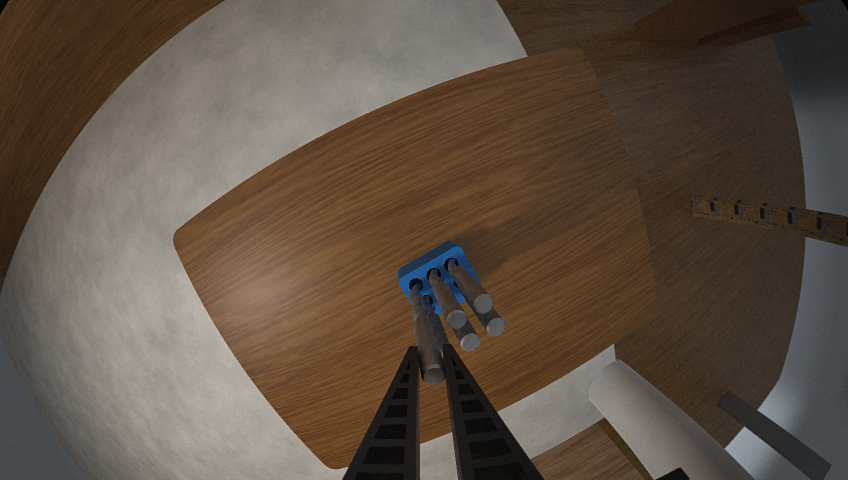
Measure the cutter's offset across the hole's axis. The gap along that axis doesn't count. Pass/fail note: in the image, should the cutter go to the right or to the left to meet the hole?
To the right
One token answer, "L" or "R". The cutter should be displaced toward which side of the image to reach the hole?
R
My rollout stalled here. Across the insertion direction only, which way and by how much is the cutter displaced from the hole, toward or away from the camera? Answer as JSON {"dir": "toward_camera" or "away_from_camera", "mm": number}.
{"dir": "away_from_camera", "mm": 3}
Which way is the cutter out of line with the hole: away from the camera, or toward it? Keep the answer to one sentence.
It is out of line away from the camera.
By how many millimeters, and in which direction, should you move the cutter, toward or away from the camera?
3 mm toward the camera
